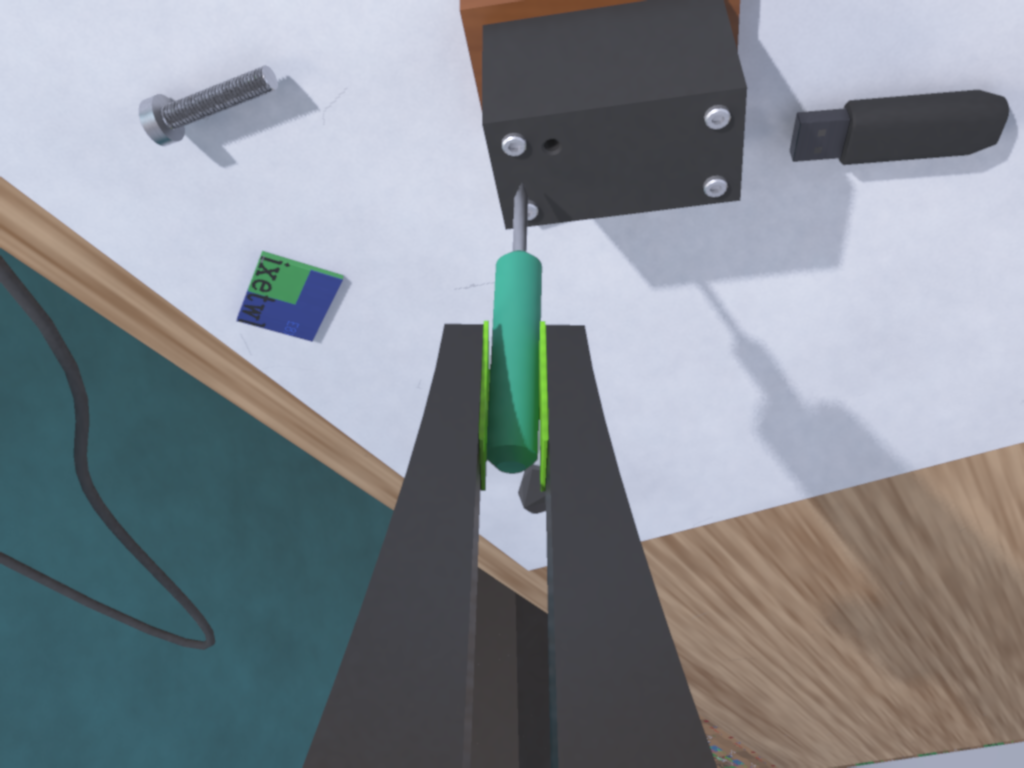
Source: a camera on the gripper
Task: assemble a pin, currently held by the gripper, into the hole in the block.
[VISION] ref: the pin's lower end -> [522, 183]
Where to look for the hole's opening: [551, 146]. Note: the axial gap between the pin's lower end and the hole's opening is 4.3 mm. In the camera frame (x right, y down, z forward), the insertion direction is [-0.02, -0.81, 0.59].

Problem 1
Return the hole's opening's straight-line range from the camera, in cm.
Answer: 19.0 cm
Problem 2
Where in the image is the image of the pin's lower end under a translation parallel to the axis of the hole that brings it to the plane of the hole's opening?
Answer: [521, 168]
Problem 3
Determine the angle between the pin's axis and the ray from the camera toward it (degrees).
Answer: 47
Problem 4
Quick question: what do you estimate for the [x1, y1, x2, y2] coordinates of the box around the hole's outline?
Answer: [544, 140, 559, 153]
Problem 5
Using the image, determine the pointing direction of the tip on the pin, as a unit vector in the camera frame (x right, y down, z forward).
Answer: [0.03, -0.86, 0.51]
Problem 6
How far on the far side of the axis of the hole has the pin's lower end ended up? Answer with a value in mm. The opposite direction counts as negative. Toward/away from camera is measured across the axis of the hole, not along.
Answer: 5
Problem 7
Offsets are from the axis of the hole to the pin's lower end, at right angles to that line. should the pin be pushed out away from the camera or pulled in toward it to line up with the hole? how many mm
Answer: pulled in toward the camera, 5 mm
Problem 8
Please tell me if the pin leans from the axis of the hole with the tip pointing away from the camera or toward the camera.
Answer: toward
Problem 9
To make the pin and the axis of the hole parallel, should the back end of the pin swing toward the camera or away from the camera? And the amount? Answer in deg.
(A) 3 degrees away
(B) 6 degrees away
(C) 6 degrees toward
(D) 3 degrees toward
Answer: C
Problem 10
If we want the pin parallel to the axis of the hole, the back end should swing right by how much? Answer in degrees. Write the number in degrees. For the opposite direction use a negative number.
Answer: 3
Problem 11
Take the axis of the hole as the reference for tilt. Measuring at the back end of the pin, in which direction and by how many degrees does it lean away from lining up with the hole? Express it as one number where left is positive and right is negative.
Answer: +3°
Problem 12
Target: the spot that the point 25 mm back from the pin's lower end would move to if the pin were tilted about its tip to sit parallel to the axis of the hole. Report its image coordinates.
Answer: [525, 274]
